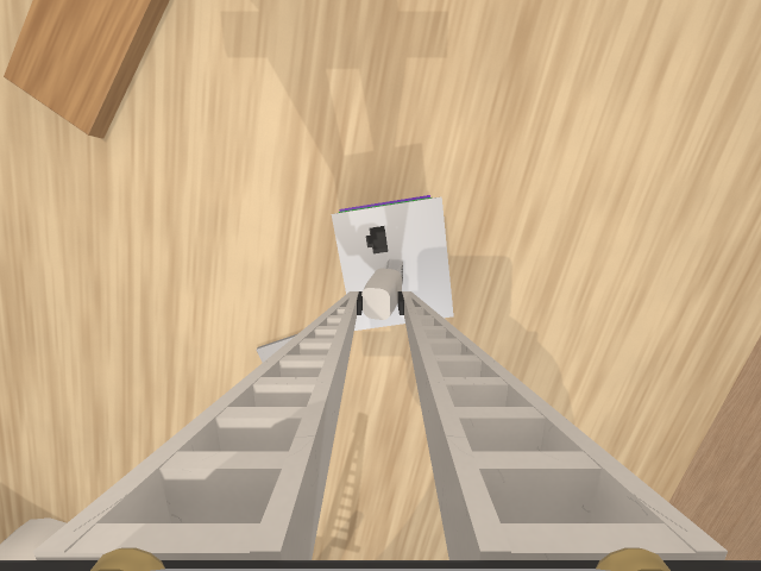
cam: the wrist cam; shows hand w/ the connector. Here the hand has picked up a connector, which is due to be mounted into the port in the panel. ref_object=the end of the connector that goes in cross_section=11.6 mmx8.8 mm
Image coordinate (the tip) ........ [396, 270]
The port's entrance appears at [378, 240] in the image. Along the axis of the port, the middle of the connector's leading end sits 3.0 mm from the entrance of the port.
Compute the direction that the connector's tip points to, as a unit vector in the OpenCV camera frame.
[0.28, -0.43, 0.86]
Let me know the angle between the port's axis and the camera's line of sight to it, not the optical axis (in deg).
6.1
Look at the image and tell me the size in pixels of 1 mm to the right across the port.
2.1
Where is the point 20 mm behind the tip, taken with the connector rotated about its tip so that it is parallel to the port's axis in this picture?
[398, 280]
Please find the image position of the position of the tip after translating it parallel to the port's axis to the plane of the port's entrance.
[396, 269]
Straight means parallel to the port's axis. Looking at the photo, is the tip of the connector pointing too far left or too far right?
It's pointing too far right.
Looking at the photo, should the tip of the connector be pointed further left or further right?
It should be pointed further left.
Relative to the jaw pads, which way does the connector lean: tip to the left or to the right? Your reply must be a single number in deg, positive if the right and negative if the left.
16.2
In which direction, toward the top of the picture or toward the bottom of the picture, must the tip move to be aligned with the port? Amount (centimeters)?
1.40 cm up
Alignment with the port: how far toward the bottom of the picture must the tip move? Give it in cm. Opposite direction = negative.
-1.40
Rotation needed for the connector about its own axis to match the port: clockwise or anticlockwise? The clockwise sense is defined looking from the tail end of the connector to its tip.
anticlockwise
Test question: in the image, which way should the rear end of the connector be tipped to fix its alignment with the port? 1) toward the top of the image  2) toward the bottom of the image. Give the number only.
1
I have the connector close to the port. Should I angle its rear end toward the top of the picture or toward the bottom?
Top
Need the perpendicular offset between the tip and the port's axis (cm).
1.63
